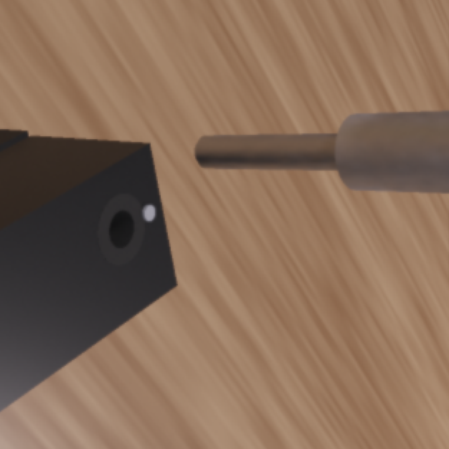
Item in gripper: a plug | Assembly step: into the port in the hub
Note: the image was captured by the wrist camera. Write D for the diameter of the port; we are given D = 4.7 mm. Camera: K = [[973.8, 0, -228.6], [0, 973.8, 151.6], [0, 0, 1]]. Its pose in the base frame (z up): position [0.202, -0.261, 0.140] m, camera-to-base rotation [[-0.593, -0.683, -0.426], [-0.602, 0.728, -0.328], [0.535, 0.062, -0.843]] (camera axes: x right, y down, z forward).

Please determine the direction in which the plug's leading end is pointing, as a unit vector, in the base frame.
[-0.06, 0.03, -1.00]
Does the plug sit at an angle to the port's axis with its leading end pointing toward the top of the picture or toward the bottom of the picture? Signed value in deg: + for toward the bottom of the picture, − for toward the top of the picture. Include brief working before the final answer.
Leading end at [201, 152]
20 mm back along its center line: [376, 152]
If it were straight, that would be at [377, 164]
The difference has a component of 11.8 px toward the top of the picture
At about 9.74 px/mm, that's 11.8 / 9.74 = 1.2 mm
Its rear end leans asin(1.2 / 20) = 3° that way, so its leading end points toward the bottom of the picture
=> 3
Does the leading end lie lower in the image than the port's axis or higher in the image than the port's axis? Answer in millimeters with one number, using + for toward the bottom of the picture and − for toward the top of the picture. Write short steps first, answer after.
Leading end at [201, 152], port at [121, 229]
Gap along the axis ≈ 6.5 mm
Pushed straight in, it lands at [154, 148]
Its miss has a component of 83.6 px toward the top of the picture
Scale that way ≈ 8.04 px/mm
Offset = 83.6 / 8.04 = 10.4 mm
=> -10.4
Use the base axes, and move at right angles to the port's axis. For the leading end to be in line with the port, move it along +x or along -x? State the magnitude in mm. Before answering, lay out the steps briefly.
Move toward the bottom of the picture ≈ 10.4 mm, along [-0.62, 0.79, 0.00]
Move to the far side ≈ -4.7 mm, along [-0.79, -0.62, 0.00]
x: 10.4 × -0.62 + -4.7 × -0.79 = -2.7 mm
=> -x, 2.7 mm
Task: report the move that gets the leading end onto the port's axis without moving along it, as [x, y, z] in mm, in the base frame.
[-2.7, 11.1, 0.0]
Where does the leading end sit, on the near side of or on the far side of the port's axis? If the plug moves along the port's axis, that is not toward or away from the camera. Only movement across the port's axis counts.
Far side
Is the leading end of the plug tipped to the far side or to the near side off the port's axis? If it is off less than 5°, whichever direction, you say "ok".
ok
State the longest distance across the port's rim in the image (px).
38 px
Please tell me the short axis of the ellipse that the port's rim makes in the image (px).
25 px
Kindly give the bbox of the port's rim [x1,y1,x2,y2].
[108, 210, 133, 248]
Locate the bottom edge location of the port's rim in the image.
[119, 248]
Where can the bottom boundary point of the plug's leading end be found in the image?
[200, 163]
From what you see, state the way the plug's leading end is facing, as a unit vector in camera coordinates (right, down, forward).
[-0.52, 0.00, 0.85]
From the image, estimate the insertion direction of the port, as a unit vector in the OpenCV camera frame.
[-0.53, -0.06, 0.84]
